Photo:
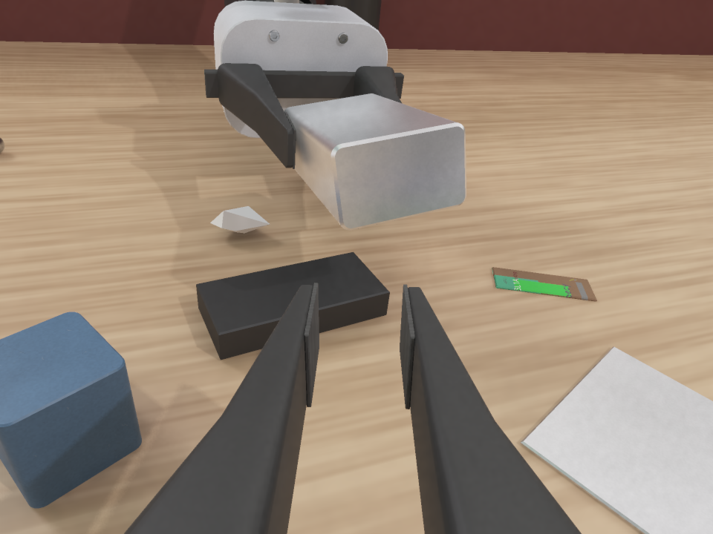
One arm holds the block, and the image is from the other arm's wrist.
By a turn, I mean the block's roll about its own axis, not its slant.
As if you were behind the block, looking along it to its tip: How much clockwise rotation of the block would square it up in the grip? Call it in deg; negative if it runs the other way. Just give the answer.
-9
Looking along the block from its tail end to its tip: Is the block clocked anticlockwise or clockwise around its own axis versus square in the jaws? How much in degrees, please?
9° clockwise
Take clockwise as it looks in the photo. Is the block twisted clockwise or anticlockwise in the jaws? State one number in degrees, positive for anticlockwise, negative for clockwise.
9
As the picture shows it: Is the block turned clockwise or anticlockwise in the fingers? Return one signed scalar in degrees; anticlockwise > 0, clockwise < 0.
9
